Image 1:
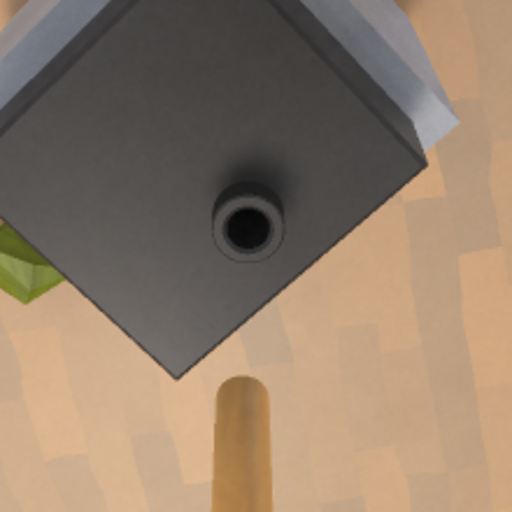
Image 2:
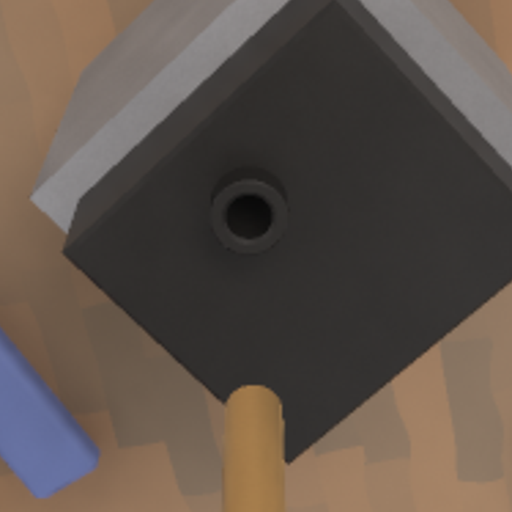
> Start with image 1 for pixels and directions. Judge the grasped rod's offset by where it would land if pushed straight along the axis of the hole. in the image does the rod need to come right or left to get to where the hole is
right
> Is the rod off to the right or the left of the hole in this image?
The left
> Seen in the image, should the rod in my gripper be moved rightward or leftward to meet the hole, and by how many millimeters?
Rightward, 0.9 mm
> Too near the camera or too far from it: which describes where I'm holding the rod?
Too near the camera.
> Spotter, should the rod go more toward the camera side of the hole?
No
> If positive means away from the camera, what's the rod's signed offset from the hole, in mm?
-1.1 mm
